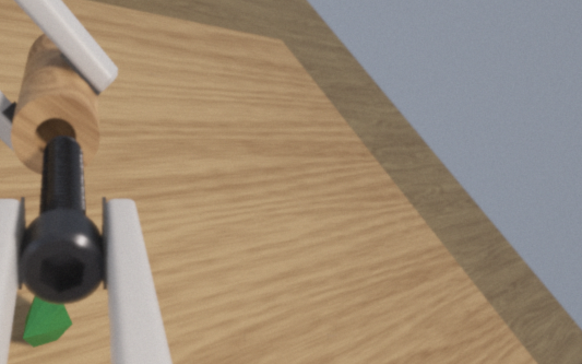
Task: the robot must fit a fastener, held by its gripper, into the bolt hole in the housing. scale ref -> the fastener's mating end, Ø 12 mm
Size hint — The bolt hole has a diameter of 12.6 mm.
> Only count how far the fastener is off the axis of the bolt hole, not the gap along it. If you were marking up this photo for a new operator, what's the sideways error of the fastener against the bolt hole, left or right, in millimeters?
Right, 2.6 mm
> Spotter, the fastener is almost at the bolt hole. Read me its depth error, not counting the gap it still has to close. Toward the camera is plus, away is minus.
-4.7 mm
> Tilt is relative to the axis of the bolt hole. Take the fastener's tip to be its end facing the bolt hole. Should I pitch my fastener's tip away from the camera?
No.
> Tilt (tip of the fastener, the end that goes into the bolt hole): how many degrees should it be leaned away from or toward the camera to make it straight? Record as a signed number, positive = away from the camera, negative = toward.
-2°
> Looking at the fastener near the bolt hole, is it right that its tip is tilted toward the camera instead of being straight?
No
